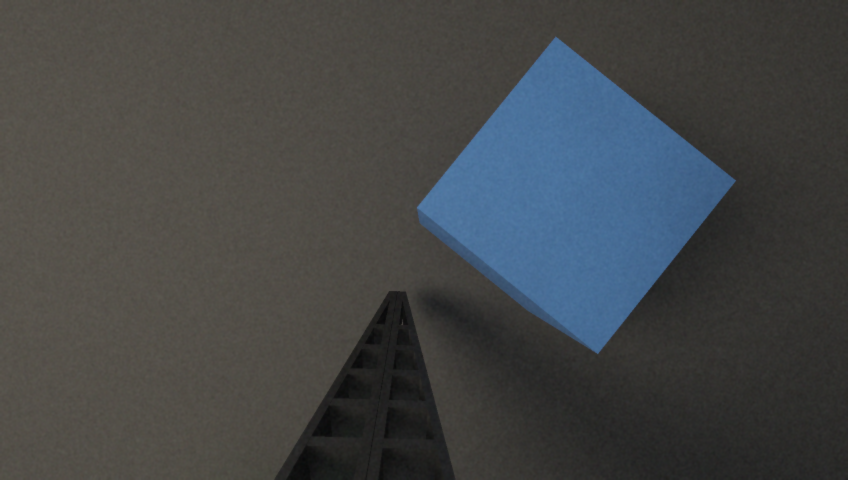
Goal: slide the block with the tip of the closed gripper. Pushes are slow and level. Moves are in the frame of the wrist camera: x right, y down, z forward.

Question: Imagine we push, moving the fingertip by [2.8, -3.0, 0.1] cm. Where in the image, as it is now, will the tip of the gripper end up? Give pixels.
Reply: [467, 225]

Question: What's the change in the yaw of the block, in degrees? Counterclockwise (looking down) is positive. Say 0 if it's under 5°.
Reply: -10

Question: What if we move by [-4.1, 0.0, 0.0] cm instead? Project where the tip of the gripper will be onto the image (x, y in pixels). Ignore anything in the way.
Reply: [296, 299]
